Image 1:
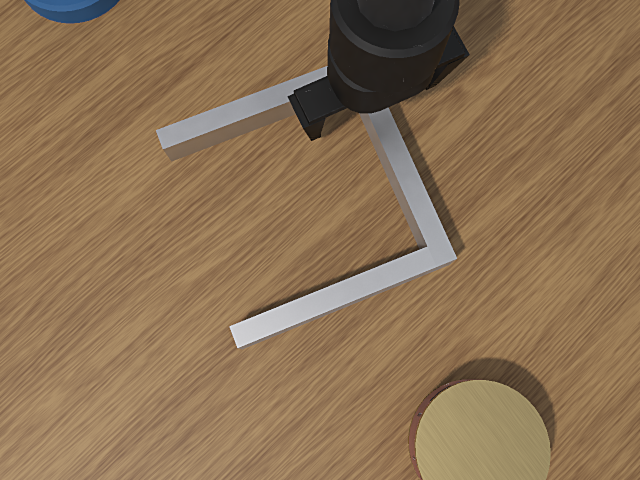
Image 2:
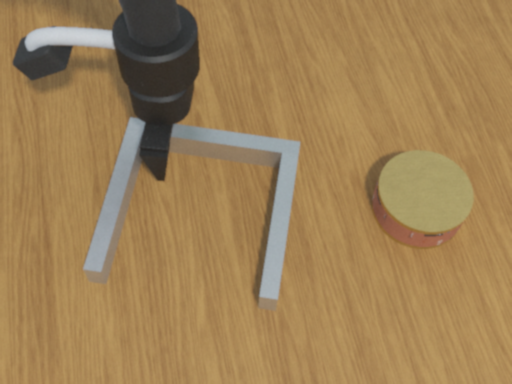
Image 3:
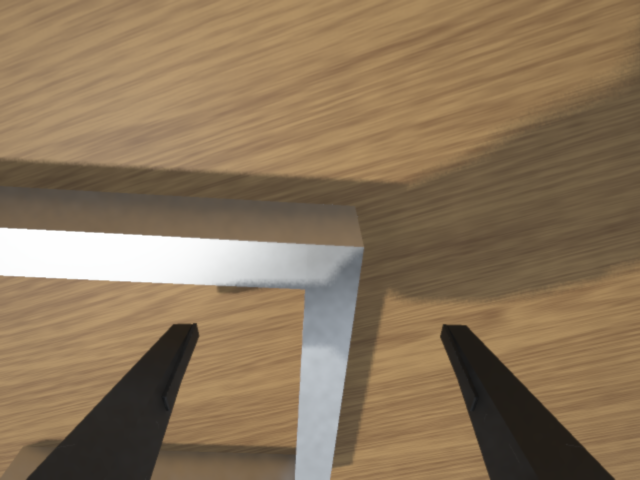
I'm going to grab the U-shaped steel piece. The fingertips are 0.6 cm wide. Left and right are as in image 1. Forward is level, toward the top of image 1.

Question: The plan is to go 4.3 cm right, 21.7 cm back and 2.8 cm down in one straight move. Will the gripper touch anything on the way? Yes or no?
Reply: Yes
